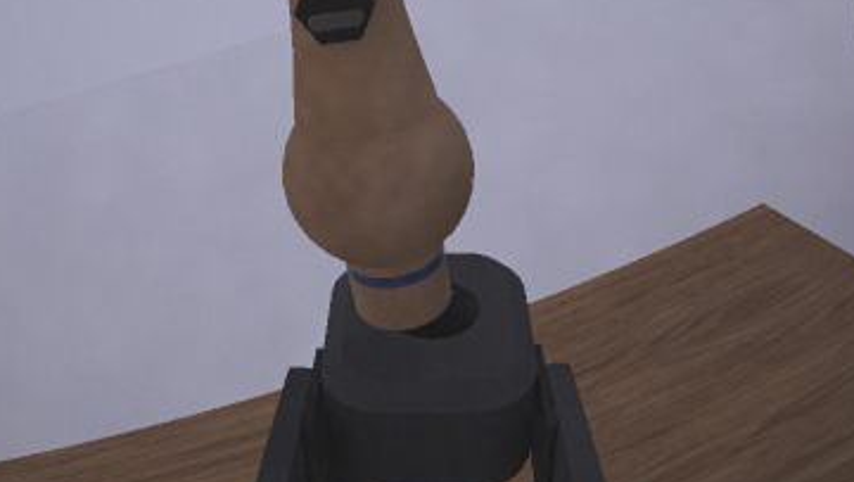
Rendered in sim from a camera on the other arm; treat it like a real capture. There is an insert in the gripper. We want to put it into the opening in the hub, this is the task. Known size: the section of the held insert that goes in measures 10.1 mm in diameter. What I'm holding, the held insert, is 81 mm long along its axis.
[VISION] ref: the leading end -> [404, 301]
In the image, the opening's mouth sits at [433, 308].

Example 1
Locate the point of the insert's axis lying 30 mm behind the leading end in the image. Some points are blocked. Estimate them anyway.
[351, 35]
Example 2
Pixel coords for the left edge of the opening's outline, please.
[387, 309]
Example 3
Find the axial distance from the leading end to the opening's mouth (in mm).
6.5 mm
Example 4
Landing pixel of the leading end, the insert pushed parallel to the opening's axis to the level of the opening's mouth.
[405, 346]
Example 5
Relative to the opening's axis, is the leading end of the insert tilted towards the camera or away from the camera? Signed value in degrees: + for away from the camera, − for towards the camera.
-1
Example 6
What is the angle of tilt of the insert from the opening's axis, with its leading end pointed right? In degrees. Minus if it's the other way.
8
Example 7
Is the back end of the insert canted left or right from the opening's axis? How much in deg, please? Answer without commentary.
Left, 8°
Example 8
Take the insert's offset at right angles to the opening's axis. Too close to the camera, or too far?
Too close.
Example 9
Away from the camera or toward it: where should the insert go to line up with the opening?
Away from it
